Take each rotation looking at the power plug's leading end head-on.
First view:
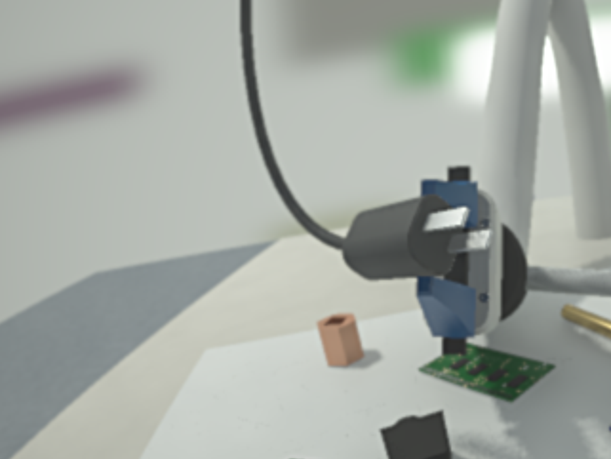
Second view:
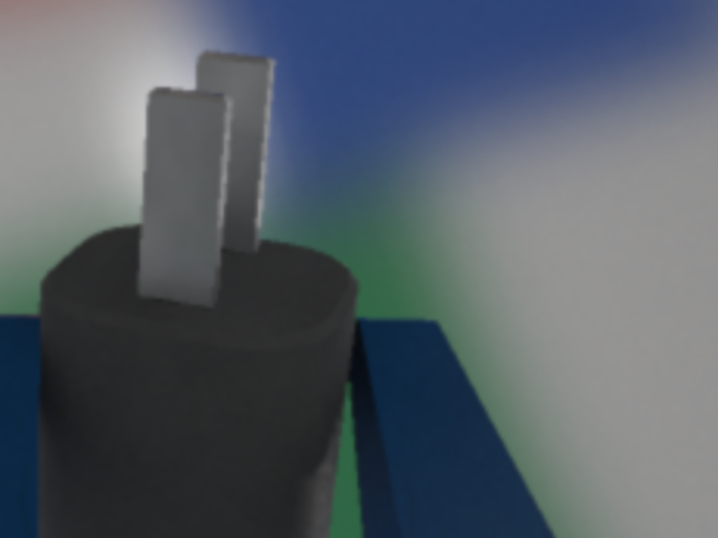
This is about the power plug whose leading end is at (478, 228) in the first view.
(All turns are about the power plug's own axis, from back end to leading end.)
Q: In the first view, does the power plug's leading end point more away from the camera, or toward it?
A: Toward
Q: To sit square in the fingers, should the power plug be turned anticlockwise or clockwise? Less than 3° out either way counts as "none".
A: Anticlockwise
